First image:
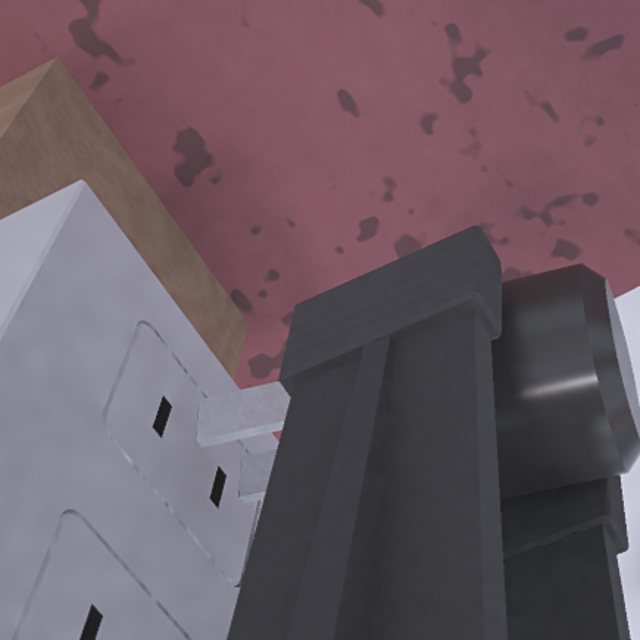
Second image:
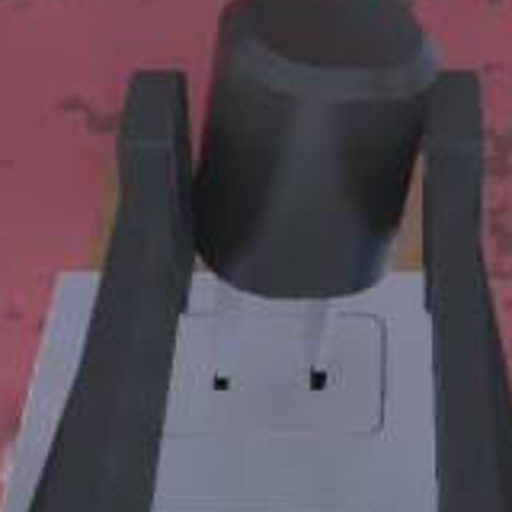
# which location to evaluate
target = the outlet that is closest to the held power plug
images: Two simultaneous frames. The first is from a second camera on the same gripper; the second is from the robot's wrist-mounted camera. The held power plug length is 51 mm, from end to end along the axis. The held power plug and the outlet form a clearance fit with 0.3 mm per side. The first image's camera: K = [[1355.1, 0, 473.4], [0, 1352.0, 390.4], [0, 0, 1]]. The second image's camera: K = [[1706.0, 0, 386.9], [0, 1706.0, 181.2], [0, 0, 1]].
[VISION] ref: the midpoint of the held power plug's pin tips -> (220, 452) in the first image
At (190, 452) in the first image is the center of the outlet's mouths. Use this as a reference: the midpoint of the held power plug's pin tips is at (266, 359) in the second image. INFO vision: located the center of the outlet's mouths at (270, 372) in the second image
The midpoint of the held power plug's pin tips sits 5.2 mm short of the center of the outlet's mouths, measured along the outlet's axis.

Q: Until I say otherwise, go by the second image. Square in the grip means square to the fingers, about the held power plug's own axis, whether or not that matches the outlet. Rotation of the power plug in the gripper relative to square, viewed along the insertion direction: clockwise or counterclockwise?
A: Counterclockwise
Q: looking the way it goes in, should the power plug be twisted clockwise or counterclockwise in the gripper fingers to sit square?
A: clockwise
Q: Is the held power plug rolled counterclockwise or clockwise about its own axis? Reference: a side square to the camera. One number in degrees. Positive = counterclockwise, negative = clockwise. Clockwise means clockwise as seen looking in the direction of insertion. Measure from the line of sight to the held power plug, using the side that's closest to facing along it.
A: 21
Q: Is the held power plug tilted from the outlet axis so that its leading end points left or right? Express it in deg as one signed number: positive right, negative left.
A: -11
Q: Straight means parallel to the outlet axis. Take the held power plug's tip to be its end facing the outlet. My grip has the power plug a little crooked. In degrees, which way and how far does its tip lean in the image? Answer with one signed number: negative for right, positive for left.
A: 11°
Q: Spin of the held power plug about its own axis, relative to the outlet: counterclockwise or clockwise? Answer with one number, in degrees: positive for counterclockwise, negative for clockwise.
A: 16
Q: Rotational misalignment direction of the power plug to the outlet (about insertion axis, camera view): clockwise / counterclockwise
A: counterclockwise
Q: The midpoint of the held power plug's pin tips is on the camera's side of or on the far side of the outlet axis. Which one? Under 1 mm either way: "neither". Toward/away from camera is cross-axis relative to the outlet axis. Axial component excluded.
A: Camera's side
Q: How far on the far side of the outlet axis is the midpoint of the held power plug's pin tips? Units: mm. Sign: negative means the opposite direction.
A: -3
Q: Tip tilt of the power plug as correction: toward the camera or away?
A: As correction, the tip should be tilted 2° toward the camera.
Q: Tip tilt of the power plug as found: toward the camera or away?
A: As found, the tip is tilted 2° away from the camera.
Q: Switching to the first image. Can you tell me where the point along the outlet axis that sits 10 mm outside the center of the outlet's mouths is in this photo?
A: (257, 424)
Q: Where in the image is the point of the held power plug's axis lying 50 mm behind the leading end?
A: (613, 366)
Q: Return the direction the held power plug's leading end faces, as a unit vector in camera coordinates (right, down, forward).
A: [-0.96, 0.21, 0.18]
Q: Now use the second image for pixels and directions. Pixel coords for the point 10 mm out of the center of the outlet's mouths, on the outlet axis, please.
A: (267, 314)
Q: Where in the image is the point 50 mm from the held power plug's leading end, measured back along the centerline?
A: (331, 33)
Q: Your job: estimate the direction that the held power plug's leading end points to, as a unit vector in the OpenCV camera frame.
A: [-0.19, 0.79, 0.59]
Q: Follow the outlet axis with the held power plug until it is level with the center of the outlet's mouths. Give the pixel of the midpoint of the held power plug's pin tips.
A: (267, 389)
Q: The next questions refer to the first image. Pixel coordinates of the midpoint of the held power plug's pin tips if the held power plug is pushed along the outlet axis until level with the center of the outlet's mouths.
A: (185, 467)
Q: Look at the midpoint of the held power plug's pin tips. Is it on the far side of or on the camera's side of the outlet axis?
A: Camera's side
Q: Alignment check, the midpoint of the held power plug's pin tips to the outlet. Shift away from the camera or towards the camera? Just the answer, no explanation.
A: Away
